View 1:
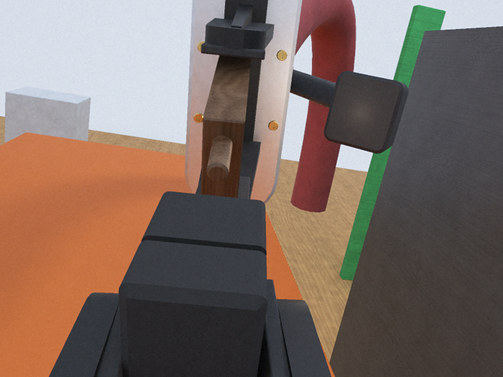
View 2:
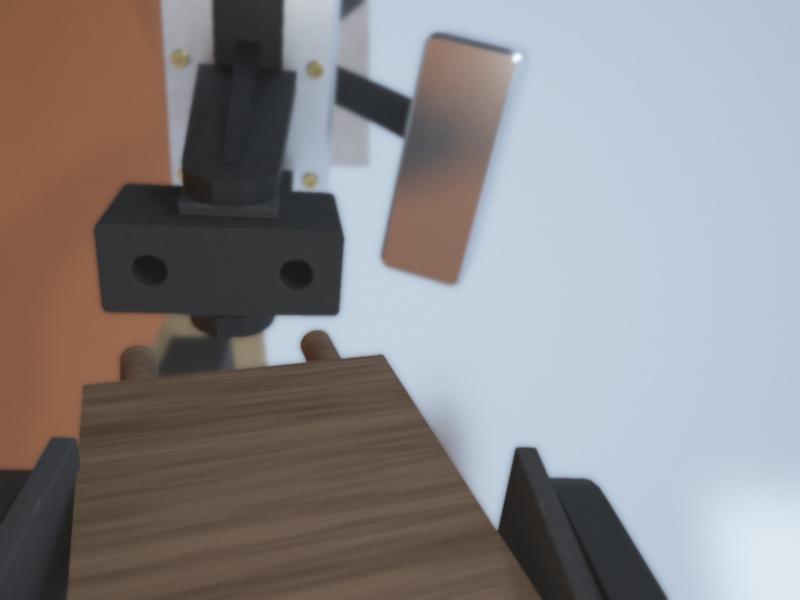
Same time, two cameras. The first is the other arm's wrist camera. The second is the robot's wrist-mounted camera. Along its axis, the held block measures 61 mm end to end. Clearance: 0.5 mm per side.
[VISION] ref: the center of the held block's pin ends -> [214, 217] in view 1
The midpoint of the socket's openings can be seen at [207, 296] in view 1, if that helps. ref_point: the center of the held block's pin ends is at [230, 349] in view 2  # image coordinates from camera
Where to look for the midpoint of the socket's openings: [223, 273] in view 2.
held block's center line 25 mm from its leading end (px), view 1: [223, 159]
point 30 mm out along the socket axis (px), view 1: [221, 216]
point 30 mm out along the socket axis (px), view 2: [207, 361]
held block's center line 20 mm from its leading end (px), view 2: [253, 431]
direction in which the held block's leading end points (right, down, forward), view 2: [-0.35, -0.44, 0.83]
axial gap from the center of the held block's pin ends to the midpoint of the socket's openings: 0.0245 m
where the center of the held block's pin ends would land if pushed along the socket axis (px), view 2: [239, 280]
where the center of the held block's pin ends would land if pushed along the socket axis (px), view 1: [201, 284]
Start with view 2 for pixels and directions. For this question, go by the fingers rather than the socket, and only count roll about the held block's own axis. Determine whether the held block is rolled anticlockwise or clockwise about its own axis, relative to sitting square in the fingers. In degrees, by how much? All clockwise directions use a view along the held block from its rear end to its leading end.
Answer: 0°
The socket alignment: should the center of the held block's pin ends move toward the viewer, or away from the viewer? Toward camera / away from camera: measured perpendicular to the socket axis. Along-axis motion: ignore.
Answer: toward
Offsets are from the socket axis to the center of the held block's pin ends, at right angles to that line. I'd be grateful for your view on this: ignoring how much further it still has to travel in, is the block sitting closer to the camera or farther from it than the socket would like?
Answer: farther
